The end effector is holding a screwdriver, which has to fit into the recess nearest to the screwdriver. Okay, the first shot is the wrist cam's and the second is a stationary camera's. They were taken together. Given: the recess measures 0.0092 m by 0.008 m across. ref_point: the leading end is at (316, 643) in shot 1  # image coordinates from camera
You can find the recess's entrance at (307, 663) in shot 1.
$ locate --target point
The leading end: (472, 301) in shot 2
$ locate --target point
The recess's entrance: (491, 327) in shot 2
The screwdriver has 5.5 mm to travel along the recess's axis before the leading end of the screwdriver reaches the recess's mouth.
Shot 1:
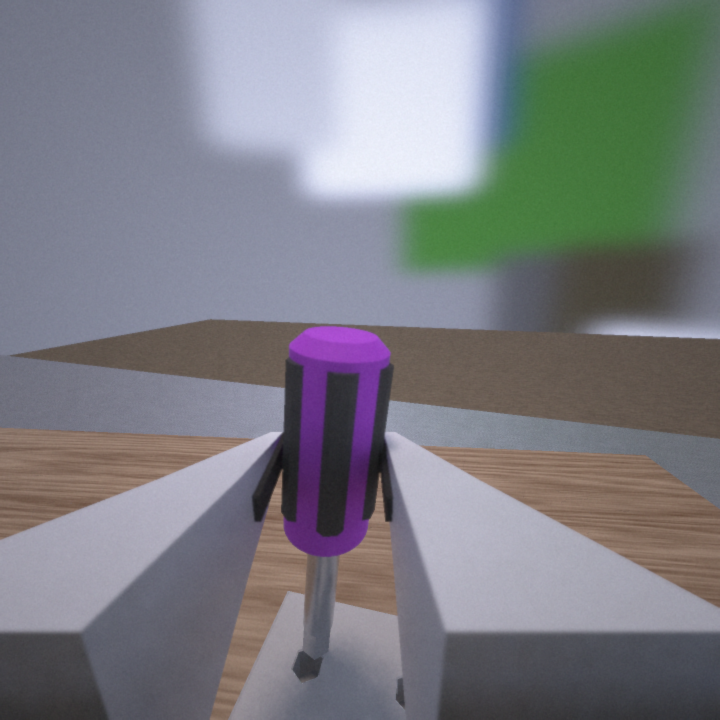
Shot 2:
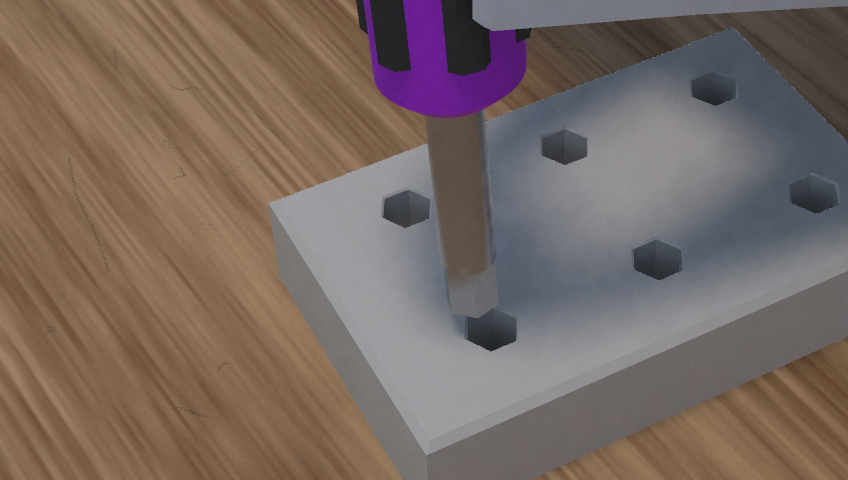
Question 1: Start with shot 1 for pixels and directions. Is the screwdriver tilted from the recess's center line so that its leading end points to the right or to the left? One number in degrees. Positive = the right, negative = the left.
-6.0

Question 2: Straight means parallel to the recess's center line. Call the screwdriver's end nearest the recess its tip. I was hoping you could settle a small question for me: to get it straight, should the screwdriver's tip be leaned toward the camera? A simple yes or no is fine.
Yes

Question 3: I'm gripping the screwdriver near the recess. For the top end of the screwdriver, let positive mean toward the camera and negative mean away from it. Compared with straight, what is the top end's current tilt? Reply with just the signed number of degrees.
2.7

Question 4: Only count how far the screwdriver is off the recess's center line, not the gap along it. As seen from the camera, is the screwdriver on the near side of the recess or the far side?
far

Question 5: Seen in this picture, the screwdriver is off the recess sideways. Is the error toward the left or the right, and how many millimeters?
Toward the right, 3.0 mm

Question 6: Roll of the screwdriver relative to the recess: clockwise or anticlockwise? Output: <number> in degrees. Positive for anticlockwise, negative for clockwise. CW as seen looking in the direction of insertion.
13.2

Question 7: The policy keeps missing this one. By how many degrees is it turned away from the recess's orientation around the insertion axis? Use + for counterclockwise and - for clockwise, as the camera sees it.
13.2°
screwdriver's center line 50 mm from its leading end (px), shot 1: (327, 508)
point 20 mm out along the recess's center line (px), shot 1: (303, 614)
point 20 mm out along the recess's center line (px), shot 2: (491, 244)
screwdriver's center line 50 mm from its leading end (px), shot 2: (447, 47)
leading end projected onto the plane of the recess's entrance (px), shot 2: (472, 323)
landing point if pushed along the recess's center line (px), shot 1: (317, 656)
